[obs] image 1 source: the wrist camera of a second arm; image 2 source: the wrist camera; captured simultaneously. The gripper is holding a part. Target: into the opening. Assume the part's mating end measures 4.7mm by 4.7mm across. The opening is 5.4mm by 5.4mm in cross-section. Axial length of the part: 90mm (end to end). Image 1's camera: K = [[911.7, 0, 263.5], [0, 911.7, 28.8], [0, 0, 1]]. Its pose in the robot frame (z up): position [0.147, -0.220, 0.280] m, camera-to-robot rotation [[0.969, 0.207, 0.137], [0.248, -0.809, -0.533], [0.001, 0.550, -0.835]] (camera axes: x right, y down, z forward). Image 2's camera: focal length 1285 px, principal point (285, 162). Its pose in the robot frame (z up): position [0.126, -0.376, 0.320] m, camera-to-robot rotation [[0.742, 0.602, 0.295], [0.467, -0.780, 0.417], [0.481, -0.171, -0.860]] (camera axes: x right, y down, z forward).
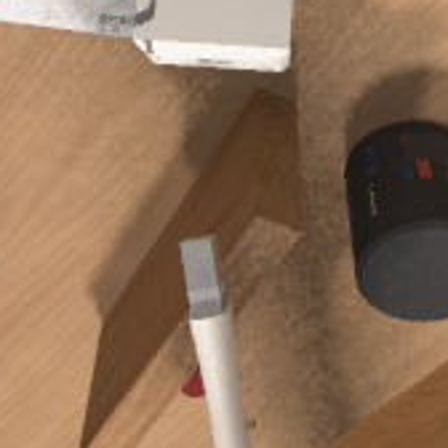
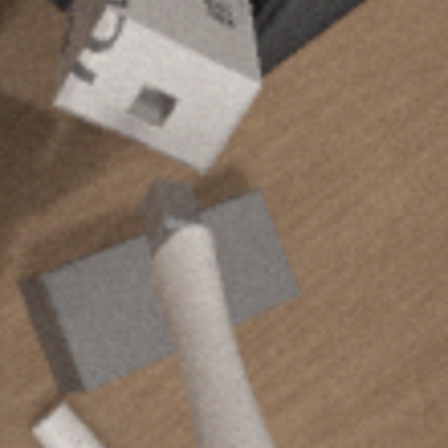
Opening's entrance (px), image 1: (214, 62)
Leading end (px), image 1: (198, 238)
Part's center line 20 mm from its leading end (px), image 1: (220, 371)
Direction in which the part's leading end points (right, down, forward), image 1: [-0.18, -0.98, 0.11]
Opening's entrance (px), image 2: (152, 107)
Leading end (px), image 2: (164, 194)
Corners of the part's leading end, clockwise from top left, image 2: (153, 175), (190, 182), (174, 211), (138, 205)
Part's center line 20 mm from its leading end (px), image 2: (197, 318)
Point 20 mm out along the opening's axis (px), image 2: (151, 181)
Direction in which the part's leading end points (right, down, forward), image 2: [-0.25, -0.65, 0.72]
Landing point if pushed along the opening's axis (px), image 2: (163, 88)
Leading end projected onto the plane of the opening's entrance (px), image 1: (213, 59)
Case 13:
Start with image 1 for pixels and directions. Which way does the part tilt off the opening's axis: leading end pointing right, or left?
Left
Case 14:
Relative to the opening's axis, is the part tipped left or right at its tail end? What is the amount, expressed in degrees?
15° right
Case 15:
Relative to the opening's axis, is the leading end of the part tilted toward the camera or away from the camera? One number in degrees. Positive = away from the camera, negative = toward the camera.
-4
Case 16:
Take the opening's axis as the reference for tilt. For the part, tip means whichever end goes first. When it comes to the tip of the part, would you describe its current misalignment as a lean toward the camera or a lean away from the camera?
Toward
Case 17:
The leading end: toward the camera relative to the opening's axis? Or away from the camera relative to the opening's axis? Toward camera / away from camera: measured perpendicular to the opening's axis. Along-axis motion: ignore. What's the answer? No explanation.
Toward
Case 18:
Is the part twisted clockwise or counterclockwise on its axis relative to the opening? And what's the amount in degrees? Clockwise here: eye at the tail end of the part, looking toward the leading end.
Hard to tell from this view: probably between 5° clockwise and 25° counterclockwise. A closer look or another angle would help.
